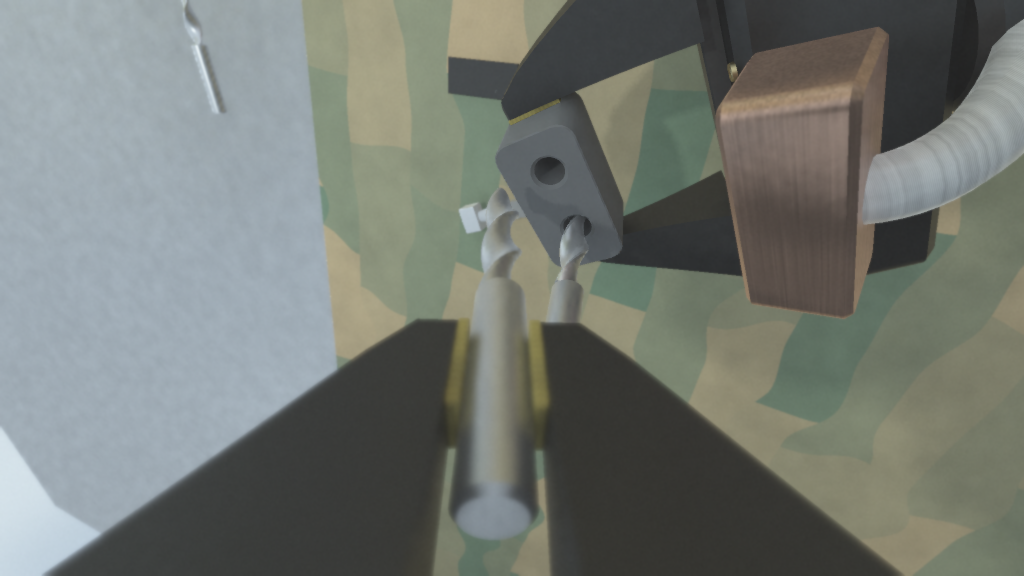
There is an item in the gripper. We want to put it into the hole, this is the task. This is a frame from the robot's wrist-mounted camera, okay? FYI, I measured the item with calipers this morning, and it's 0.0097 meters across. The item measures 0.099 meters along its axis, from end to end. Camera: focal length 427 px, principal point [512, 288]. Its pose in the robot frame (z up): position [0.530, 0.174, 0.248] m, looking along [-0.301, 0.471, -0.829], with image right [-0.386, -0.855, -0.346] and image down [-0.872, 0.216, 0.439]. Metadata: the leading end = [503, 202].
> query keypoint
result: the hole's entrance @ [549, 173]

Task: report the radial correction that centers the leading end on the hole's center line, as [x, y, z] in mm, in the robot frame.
[-3.0, -11.8, -1.1]
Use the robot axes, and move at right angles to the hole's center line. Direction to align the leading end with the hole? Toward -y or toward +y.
-y
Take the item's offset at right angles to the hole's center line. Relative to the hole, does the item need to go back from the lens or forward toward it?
Forward toward the lens, 6 mm.
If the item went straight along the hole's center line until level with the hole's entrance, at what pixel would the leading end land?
[512, 177]
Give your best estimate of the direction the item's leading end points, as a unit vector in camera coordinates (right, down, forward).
[-0.01, -0.51, 0.86]
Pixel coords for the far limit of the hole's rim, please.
[544, 185]
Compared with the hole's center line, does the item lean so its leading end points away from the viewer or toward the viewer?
away
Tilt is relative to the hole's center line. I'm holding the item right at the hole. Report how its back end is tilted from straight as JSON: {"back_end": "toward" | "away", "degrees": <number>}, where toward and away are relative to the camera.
{"back_end": "toward", "degrees": 18}
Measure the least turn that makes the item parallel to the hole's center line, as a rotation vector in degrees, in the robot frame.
[-17, -8, -6]
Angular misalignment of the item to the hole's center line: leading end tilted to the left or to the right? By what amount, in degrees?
7° left
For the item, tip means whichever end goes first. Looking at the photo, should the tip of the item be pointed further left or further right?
It should be pointed further right.
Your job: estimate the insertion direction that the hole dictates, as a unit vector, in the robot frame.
[0.34, 0.00, -0.94]
